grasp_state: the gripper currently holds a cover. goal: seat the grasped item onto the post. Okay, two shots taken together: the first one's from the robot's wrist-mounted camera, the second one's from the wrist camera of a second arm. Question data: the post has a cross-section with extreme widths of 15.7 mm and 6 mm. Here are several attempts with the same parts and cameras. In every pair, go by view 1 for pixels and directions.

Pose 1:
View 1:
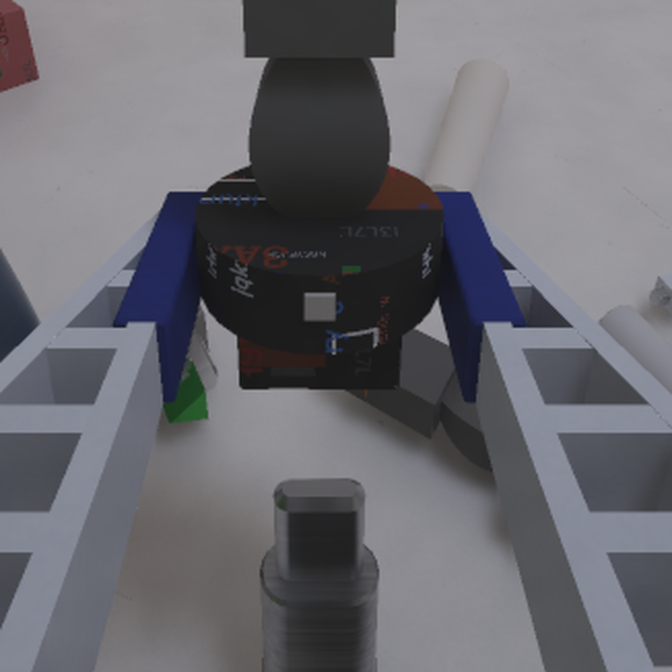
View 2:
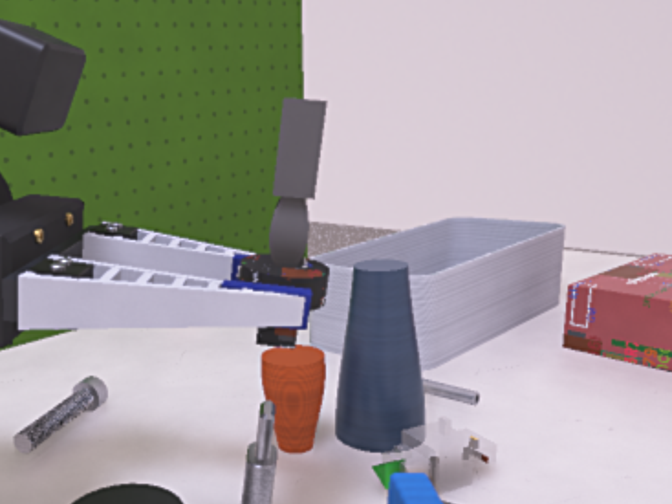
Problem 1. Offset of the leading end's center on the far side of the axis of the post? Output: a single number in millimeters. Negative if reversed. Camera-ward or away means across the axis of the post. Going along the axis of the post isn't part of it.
0.0

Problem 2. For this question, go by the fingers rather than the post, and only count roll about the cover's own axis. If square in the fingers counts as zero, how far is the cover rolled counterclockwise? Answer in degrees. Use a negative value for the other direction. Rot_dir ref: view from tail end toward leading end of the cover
0.0

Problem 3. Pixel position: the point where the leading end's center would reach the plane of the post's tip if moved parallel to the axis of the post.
[319, 488]

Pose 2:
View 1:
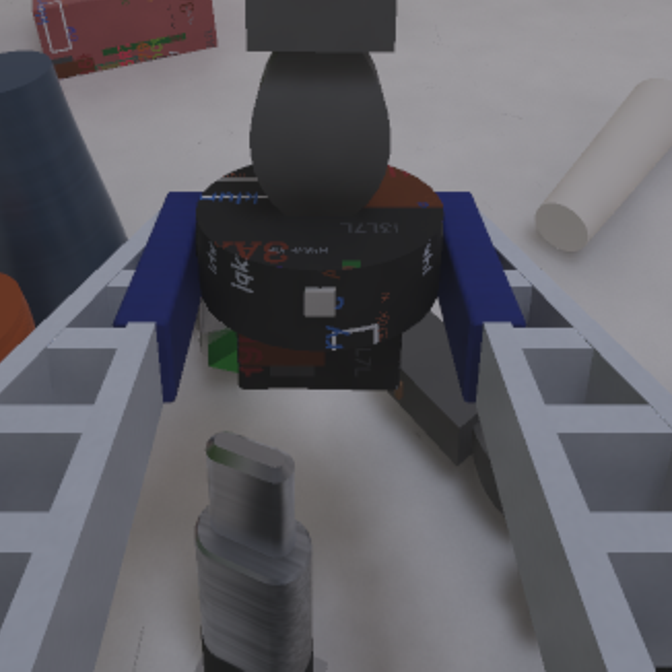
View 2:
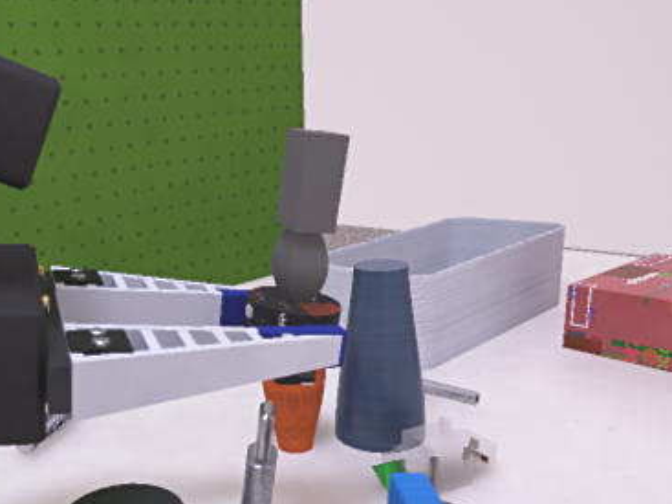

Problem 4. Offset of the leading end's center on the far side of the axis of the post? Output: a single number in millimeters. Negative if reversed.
-0.9

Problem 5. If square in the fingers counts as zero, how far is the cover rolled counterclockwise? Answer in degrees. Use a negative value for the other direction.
0.0

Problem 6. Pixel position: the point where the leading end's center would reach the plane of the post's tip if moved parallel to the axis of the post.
[318, 449]
